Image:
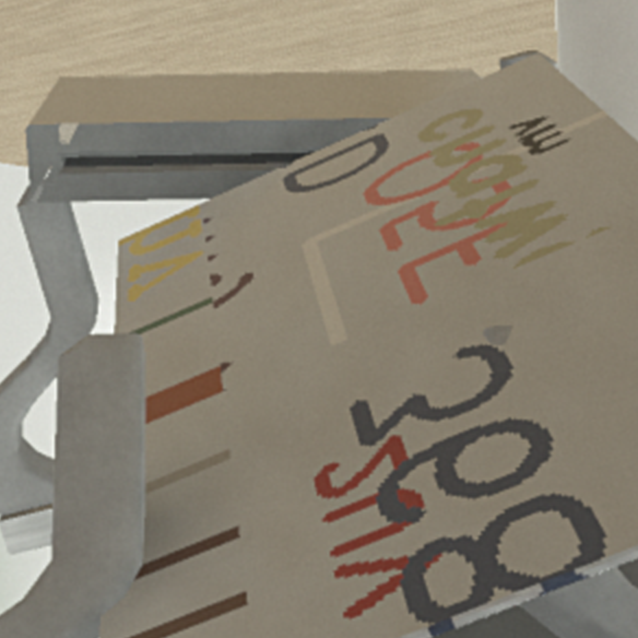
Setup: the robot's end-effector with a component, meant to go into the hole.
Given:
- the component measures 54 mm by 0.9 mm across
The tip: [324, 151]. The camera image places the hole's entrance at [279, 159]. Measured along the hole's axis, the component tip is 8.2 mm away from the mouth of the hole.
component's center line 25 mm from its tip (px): [355, 228]
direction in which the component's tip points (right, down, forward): [-0.05, -0.44, 0.90]
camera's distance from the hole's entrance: 16.4 cm
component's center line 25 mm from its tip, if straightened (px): [345, 204]
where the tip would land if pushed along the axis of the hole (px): [318, 137]
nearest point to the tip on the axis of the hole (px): [283, 174]
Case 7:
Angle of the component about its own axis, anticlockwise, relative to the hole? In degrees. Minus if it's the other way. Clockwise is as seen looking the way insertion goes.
24
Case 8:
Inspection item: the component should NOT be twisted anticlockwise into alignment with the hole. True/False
True
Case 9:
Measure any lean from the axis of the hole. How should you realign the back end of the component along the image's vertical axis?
Tilt it up
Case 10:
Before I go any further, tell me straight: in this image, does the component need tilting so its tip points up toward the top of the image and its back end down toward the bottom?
No
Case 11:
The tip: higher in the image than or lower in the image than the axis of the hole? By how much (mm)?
2.7 mm higher
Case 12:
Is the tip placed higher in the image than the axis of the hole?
yes
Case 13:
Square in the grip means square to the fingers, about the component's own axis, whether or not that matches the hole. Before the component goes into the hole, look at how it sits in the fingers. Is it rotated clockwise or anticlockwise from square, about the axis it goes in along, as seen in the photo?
It's rotated anticlockwise from square.
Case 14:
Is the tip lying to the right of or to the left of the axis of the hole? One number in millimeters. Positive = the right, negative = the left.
4.8
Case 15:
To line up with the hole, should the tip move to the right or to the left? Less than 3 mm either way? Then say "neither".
left
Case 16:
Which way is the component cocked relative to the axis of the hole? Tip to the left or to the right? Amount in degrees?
2 degrees left
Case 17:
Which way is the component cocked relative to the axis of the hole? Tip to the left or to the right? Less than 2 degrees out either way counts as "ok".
left
